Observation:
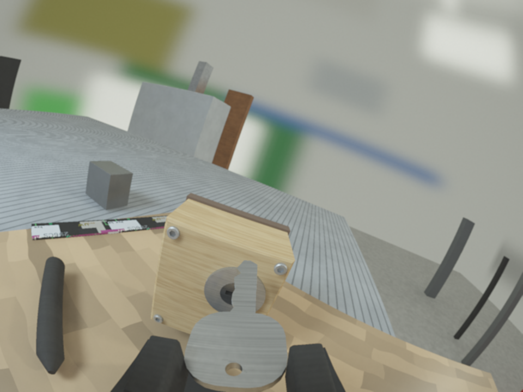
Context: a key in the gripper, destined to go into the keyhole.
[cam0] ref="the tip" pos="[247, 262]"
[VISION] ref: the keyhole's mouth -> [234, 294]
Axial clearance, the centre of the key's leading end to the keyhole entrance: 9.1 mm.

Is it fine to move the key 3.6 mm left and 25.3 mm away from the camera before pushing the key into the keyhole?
Not yet. Swing the key's back end 2 degrees towards the camera, pivoting on its tip. Turn it 19 degrees clockwise, as seen from its back end. Then make that move, and guide it straight in.
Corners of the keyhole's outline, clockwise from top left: [226, 290], [244, 295], [242, 299], [224, 293]
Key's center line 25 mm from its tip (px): [242, 303]
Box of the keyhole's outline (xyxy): [224, 290, 244, 299]
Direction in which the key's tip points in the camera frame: [0.01, -0.27, 0.96]
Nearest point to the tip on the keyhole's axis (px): [232, 306]
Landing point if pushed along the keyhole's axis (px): [248, 252]
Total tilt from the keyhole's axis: 2 degrees
